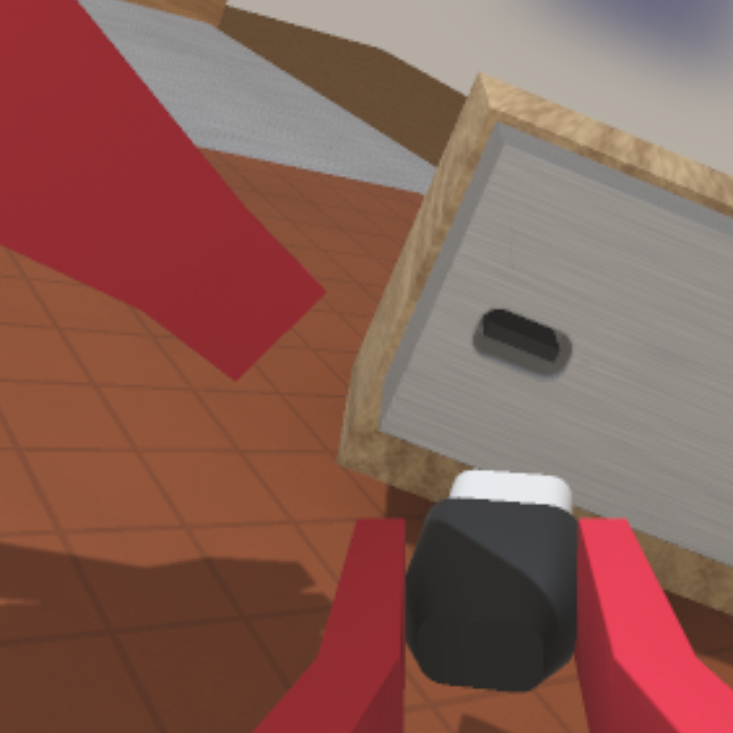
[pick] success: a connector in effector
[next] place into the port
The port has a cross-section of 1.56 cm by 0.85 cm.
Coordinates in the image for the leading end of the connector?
(512, 501)
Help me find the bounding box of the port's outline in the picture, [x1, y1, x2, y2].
[472, 308, 572, 379]
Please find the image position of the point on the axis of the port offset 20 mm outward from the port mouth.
(534, 396)
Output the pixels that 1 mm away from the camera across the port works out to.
6.0
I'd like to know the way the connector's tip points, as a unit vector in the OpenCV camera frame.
[0.17, -0.17, 0.97]
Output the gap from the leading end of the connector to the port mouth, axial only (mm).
38
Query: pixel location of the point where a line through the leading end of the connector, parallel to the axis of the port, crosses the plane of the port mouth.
(494, 380)
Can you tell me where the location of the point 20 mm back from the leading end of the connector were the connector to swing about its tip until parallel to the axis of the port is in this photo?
(525, 594)
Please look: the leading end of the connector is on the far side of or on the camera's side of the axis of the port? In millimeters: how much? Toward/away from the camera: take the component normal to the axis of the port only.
5 mm to the far side
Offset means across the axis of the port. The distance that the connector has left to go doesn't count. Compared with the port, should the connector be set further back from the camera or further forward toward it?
Further forward
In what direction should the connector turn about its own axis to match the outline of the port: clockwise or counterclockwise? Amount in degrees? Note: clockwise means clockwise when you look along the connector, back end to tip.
23° clockwise
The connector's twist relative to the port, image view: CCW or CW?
CCW
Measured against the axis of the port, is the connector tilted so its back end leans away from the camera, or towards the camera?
towards
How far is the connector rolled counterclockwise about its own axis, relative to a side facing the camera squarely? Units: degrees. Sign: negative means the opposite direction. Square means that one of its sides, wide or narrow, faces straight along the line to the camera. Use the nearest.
10
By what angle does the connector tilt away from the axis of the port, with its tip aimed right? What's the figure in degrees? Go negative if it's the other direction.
9
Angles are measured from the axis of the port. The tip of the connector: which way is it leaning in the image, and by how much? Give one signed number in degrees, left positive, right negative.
-9°
